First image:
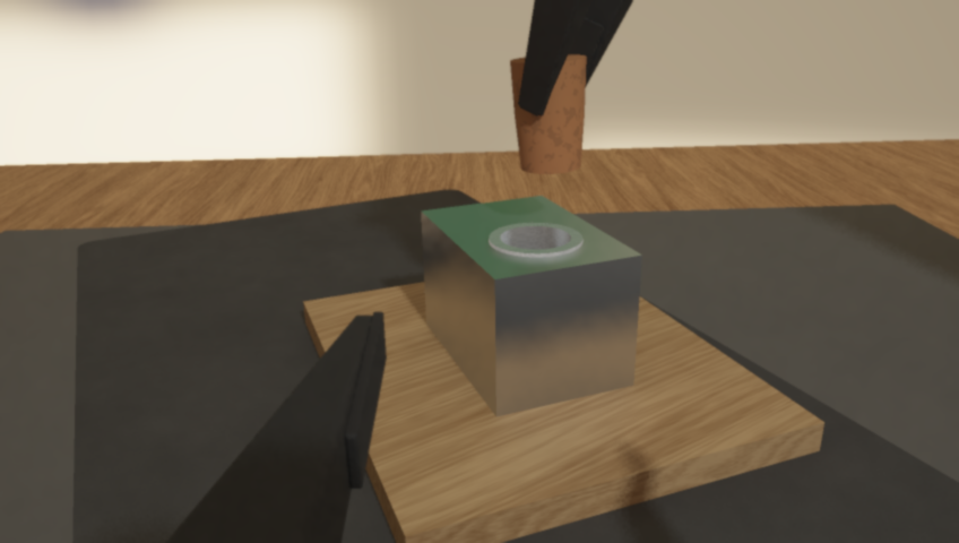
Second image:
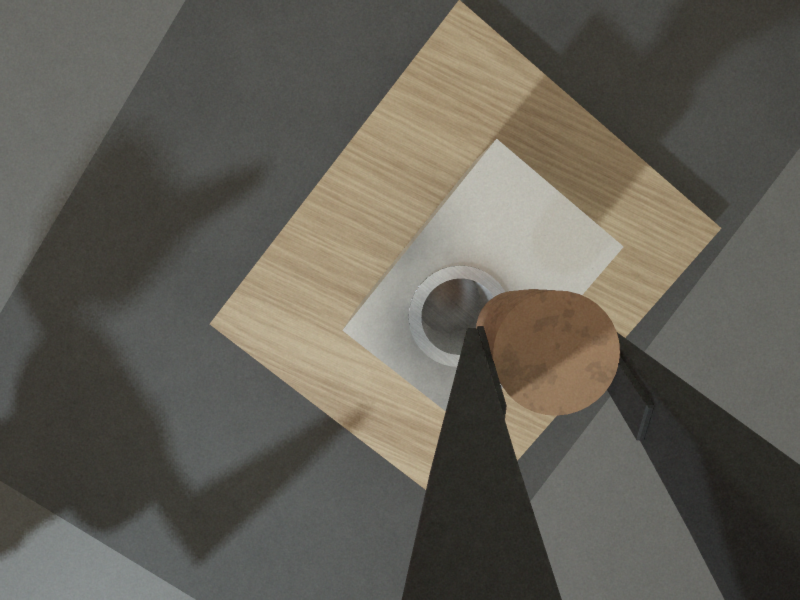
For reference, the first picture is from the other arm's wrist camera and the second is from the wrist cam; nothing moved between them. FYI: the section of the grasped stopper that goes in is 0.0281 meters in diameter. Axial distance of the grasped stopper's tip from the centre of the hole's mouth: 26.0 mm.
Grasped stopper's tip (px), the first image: [550, 167]
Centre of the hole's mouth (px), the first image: [535, 237]
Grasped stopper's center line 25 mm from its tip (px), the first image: [549, 105]
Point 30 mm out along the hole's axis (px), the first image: [536, 165]
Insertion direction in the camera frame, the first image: [0.02, 0.93, 0.37]
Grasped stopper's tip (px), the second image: [514, 328]
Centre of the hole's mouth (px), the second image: [460, 317]
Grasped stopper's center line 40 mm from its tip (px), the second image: [552, 351]
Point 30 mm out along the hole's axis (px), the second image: [471, 332]
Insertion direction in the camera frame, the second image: [0.00, -0.12, 0.99]
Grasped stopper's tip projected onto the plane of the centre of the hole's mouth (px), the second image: [498, 316]
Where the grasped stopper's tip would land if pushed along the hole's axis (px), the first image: [549, 227]
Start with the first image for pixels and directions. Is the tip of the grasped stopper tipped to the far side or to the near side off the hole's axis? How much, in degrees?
Near side, 1°
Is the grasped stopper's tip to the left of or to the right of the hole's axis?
Right
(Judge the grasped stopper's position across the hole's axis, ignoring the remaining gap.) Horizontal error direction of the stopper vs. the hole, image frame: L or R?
R
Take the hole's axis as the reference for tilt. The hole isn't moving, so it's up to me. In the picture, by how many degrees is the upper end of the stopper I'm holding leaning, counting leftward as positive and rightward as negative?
2°
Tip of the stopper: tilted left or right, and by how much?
Right by 2°
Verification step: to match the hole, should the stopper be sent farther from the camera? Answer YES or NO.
NO
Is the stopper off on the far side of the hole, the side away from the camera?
Yes
